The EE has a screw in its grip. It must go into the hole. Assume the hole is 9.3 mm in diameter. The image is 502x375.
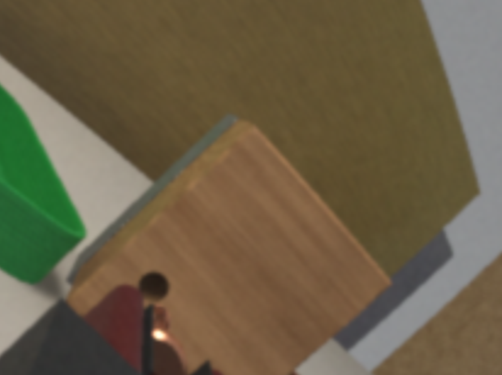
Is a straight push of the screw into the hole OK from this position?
Not yet. Tilt the screw's back end 7.8 degrees to the far side, pivoting on its leading end. Move the screw 0.7 mm left and 0.7 mm to the near side. Then guide it straight in.

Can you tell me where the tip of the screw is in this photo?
[155, 318]

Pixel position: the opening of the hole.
[153, 286]

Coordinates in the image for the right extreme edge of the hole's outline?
[169, 287]

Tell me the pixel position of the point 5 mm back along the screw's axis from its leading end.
[154, 322]

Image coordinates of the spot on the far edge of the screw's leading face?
[154, 333]

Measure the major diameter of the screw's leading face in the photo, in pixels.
30 px

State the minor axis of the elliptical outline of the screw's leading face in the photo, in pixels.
29 px

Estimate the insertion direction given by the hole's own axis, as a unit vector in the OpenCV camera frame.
[0.05, -0.25, 0.97]

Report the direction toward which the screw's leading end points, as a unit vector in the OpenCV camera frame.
[0.07, -0.11, 0.99]

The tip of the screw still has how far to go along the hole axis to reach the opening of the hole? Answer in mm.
Hard to tell from this far: probably 10 to 32 mm. A closer look would help.

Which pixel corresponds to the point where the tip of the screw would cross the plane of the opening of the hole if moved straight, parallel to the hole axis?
[156, 289]

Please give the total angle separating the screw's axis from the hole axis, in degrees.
7.9 degrees
